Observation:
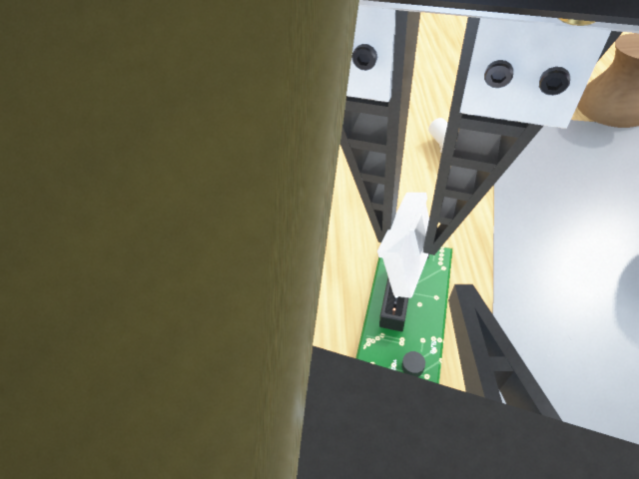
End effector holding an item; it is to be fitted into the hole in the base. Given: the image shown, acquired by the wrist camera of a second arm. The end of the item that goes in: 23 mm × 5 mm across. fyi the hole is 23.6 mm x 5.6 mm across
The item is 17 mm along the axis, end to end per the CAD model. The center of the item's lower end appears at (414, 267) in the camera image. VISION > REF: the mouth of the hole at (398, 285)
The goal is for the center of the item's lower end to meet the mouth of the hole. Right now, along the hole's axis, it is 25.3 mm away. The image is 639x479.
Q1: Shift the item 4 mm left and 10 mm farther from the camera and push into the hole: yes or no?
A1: No. Swing the item's upper end 17.0° right and 9.5° closer to the camera, pivoting on its lower end. Twist it 8.5° counterclockwise, as seen from its upper end. Then make that move, and push it straight in.

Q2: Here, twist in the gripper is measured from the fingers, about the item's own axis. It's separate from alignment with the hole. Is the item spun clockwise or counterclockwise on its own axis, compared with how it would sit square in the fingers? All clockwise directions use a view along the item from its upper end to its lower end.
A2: clockwise
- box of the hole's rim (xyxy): [384, 256, 411, 316]
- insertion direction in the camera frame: [0.05, 0.63, 0.78]
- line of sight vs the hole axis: 33.1°
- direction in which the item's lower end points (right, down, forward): [0.30, 0.76, 0.58]
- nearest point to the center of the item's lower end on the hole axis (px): (405, 238)
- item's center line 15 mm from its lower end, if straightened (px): (420, 233)
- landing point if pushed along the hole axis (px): (406, 311)
